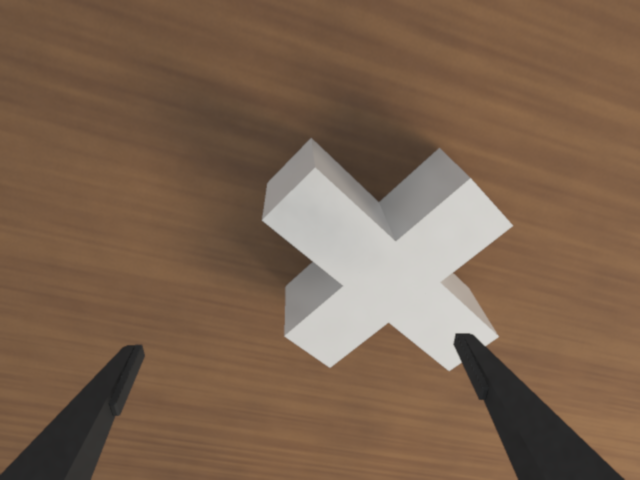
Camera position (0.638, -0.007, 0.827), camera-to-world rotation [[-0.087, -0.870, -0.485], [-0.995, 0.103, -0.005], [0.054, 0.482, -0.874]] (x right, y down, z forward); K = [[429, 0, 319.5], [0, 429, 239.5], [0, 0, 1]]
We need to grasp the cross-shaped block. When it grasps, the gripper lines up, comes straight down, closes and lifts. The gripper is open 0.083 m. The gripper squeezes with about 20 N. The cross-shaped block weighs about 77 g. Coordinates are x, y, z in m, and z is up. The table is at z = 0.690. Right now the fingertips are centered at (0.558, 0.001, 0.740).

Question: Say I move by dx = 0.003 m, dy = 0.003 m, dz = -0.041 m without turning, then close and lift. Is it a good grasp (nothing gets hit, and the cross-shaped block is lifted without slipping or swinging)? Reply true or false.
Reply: false

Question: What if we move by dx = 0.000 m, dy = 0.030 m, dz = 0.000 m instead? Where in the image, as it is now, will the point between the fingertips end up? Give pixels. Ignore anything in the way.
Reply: (189, 355)

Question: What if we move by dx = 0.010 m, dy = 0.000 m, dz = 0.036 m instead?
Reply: (299, 441)

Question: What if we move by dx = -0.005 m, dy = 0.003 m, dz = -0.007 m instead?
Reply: (292, 340)
